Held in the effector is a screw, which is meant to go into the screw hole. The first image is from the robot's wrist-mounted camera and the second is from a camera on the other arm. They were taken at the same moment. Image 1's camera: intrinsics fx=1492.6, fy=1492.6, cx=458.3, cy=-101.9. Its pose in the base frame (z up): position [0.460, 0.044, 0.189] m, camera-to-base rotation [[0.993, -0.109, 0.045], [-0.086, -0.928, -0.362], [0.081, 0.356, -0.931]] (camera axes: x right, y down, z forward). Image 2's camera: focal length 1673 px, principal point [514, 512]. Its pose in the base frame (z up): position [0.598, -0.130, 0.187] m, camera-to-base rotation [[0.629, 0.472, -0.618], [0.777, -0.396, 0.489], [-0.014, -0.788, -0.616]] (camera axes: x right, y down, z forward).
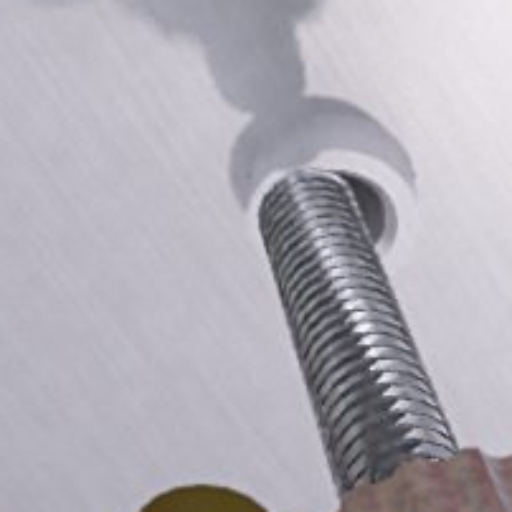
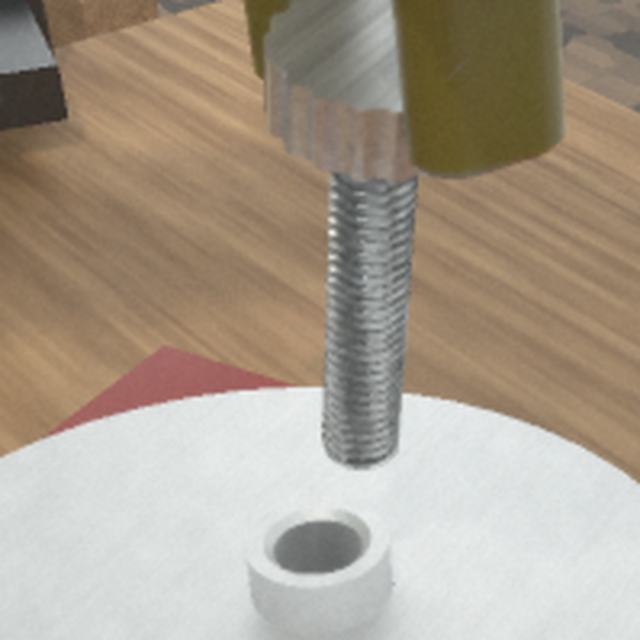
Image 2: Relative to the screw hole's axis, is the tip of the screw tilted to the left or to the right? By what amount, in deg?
left, 5.4 deg

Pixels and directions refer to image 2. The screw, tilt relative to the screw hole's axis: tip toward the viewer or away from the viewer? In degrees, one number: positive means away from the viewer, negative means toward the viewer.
+10.2

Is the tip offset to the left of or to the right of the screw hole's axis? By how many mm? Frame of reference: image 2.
right, 6.7 mm

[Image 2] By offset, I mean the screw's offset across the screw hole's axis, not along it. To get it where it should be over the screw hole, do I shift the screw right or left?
left

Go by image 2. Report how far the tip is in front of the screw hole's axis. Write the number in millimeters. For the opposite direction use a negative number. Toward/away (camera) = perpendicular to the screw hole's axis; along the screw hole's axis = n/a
-6.0

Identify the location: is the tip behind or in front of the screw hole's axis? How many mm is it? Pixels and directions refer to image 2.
behind, 6.0 mm
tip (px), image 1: [305, 209]
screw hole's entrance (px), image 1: [333, 225]
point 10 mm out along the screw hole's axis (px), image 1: [333, 280]
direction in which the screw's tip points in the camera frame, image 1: [-0.28, -0.34, 0.90]
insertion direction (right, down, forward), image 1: [-0.08, -0.36, 0.93]
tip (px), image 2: [360, 445]
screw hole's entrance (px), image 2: [317, 540]
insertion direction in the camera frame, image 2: [0.01, 0.79, 0.62]
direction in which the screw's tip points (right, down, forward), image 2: [-0.10, 0.67, 0.73]
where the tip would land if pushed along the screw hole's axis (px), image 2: [365, 507]
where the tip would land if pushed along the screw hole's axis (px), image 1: [306, 156]
